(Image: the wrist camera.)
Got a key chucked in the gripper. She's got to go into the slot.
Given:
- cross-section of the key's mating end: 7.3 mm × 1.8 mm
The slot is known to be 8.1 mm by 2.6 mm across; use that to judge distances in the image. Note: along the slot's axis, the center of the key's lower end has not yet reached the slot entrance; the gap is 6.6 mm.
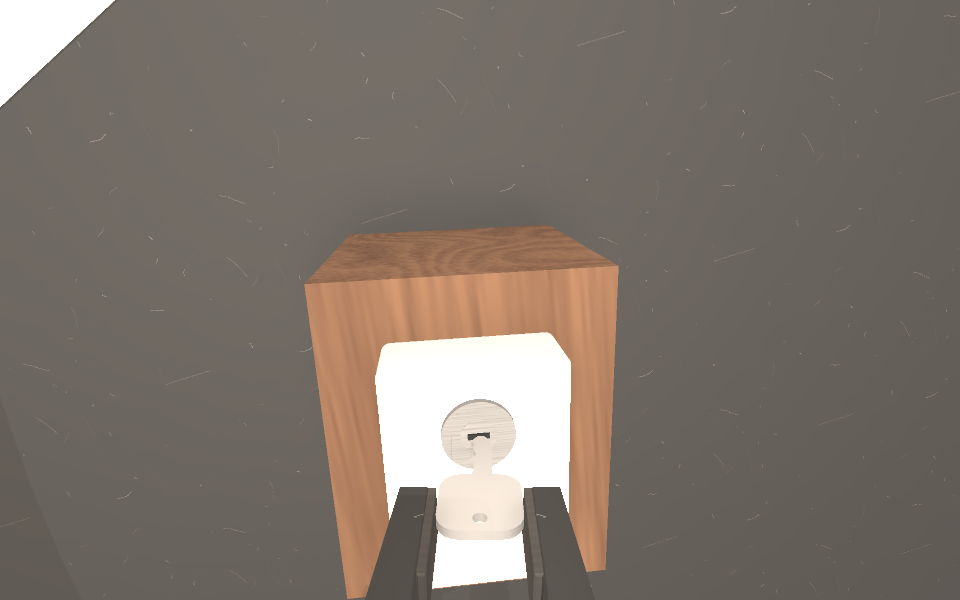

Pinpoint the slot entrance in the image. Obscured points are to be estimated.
(478, 436)

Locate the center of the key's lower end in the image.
(480, 438)

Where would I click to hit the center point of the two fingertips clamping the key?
(479, 510)

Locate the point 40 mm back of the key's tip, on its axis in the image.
(479, 519)

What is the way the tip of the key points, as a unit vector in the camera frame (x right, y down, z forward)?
[0.01, -0.28, 0.96]

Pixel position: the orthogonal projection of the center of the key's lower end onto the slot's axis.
(480, 446)

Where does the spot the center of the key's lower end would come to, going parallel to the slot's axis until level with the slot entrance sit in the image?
(478, 428)

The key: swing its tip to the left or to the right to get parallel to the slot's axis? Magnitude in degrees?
left, 6°

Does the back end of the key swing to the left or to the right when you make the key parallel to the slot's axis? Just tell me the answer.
right

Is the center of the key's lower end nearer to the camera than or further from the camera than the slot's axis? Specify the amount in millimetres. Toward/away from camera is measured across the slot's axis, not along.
nearer, 3 mm

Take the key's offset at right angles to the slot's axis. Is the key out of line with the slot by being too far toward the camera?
Yes

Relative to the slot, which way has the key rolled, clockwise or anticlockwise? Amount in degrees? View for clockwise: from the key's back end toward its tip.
clockwise, 2°

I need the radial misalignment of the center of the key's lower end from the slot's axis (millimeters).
3 mm
